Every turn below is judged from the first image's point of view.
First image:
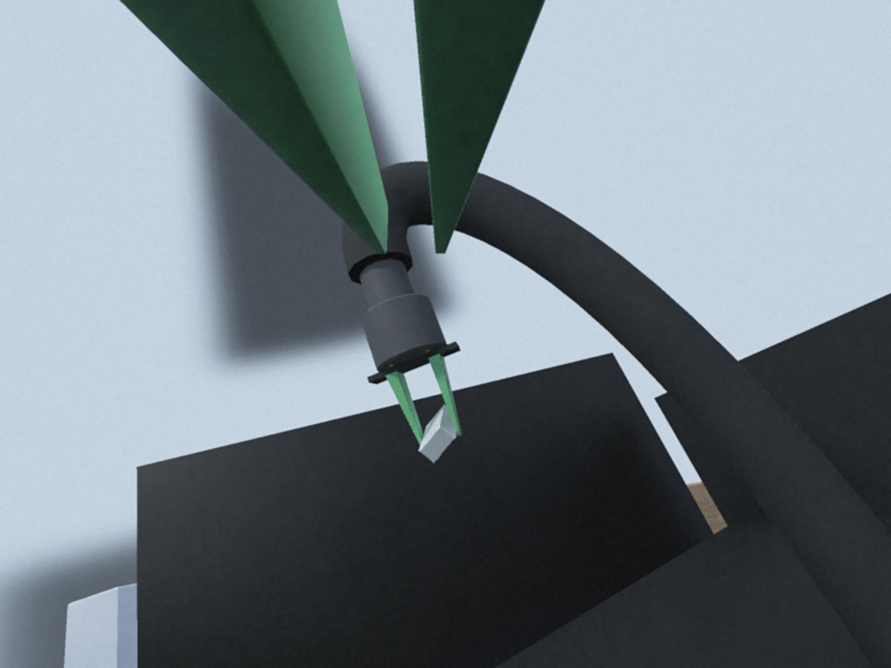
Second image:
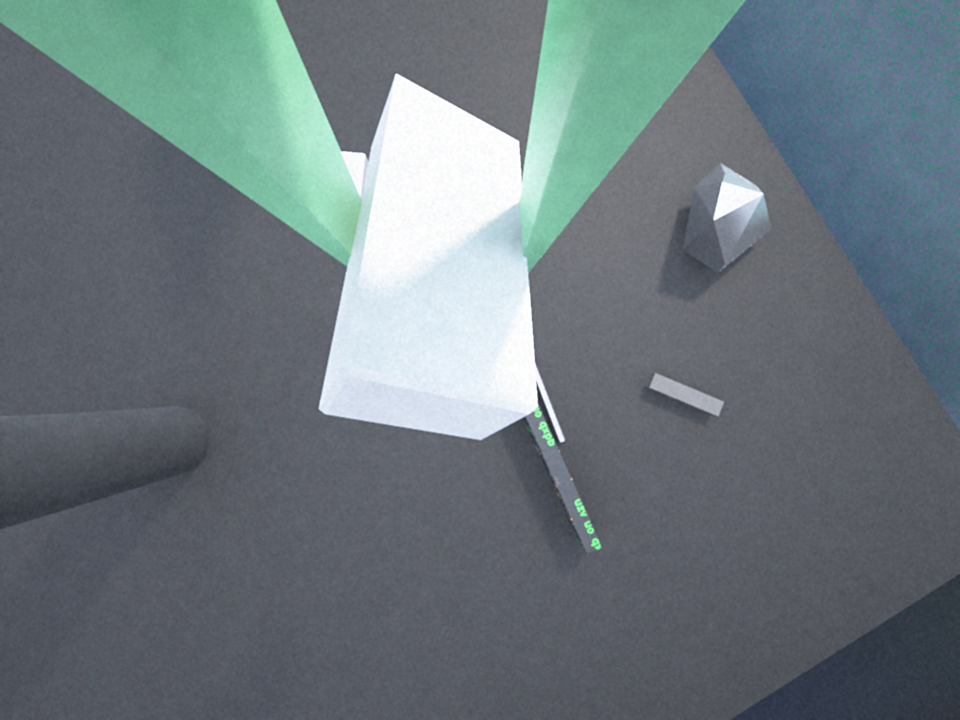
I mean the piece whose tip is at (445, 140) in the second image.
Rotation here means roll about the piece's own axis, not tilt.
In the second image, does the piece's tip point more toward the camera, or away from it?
Away
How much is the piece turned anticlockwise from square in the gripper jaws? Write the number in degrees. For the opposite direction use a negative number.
29.0
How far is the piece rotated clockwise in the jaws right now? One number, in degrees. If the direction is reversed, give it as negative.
-29.0
